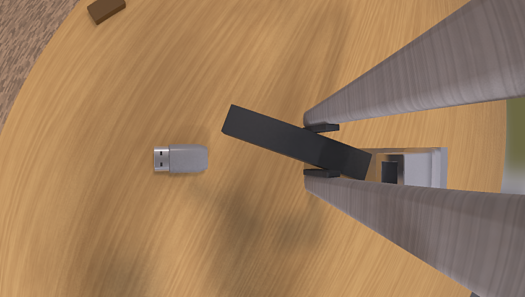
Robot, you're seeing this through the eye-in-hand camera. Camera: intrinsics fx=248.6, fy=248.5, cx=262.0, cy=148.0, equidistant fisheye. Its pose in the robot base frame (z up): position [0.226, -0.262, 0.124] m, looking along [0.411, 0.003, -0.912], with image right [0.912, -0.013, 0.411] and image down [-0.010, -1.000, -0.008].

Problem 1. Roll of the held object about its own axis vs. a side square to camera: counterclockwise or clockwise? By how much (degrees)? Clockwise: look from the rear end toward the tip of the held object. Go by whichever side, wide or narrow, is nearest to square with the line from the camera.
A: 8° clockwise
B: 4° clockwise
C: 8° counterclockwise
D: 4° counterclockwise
C

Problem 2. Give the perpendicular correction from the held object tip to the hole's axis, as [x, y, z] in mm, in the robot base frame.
[0.0, -4.3, 4.6]

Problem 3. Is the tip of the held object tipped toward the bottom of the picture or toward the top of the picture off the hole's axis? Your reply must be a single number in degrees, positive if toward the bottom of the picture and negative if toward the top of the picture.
24

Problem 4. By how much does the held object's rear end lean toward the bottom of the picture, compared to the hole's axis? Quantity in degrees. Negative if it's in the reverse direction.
-24

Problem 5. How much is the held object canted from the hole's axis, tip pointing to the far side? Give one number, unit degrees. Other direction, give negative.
-24

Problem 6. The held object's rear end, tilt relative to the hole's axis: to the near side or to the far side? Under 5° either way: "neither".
far side

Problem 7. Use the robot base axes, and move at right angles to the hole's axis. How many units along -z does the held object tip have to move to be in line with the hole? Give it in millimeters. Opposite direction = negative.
-4.6

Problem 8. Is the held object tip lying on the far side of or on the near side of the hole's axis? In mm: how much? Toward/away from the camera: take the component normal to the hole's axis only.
3.9 mm to the far side

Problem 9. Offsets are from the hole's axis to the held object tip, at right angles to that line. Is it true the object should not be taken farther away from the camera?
Yes

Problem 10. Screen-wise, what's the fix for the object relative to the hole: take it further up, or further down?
Take it further down on the screen.

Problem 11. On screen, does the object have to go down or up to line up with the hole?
Down

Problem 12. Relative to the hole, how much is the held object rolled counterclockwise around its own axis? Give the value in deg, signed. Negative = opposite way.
1

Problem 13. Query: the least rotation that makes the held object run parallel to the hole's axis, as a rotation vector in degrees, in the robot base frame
[0, 26, 21]
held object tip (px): (365, 168)
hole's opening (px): (389, 177)
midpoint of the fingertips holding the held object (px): (309, 151)
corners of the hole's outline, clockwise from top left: (381, 161), (397, 162), (396, 193), (380, 191)
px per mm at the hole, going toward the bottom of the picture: 2.4
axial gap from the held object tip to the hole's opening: 10.6 mm
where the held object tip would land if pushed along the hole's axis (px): (381, 166)
